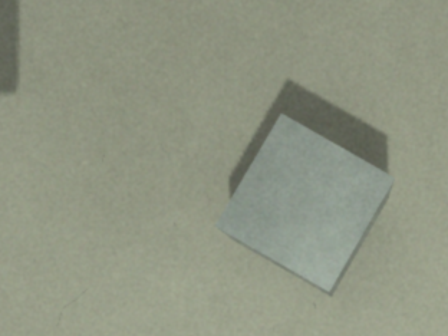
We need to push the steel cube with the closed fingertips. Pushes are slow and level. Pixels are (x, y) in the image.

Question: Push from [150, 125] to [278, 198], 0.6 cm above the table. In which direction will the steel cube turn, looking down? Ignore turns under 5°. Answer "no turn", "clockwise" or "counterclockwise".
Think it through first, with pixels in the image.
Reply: In the image, it goes mostly right.
The center of mass is at [308, 211]. Projected to the push's height, it's at [310, 217].
The push's line passes through the center of mass.
Pushing right, through the center of mass, slides it with almost no turn.
Answer: no turn
